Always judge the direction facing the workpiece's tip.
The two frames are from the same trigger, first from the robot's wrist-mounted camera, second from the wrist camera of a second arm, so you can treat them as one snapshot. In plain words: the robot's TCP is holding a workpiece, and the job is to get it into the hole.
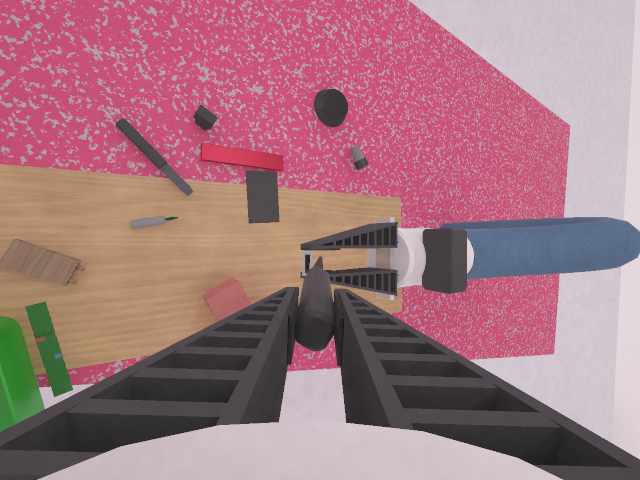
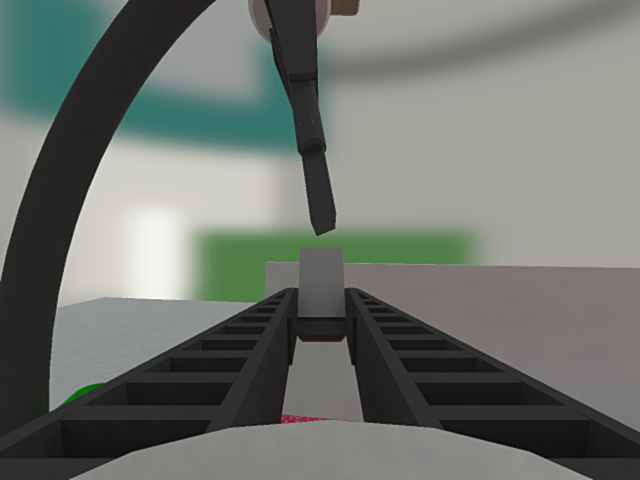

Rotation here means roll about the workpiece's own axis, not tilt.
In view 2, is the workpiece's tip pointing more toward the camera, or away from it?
toward
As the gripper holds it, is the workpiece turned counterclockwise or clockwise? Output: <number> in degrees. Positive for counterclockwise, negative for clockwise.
28
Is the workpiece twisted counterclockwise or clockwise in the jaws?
counterclockwise
